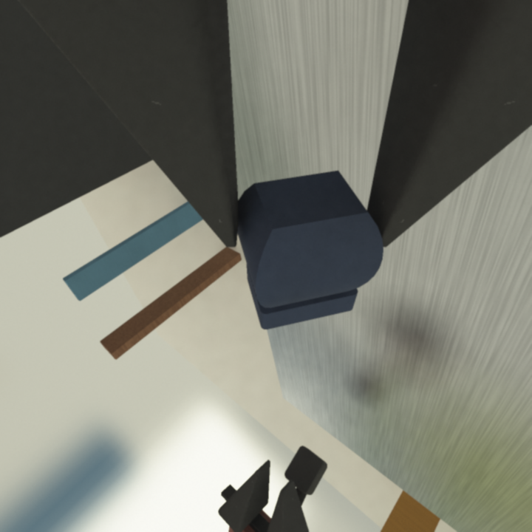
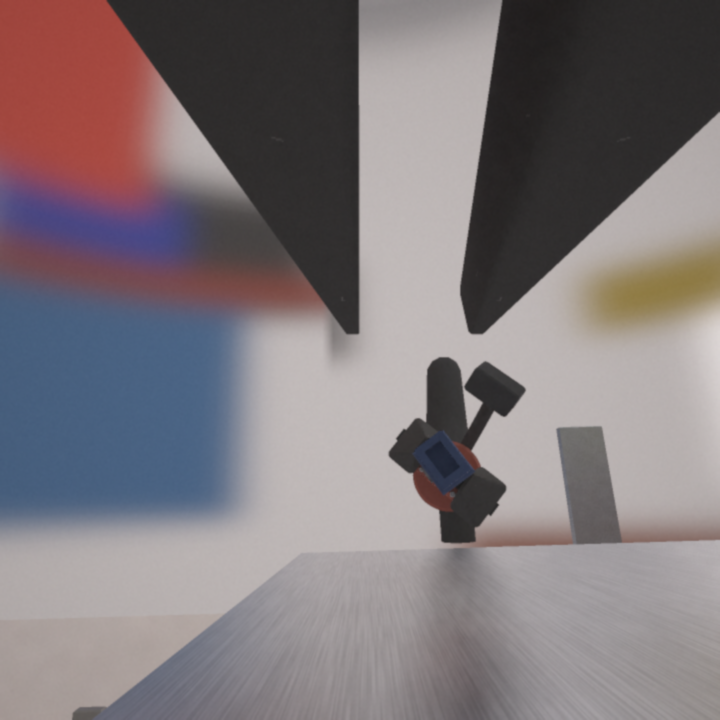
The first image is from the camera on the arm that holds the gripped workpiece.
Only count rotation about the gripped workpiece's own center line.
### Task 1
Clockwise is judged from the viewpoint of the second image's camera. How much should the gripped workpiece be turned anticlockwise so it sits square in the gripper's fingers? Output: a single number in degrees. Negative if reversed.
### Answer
14.5
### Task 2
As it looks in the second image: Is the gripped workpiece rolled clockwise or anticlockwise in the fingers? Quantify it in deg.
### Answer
Clockwise, 14.5°
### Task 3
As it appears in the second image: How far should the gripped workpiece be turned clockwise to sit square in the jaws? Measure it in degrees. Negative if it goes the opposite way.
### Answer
-14.5
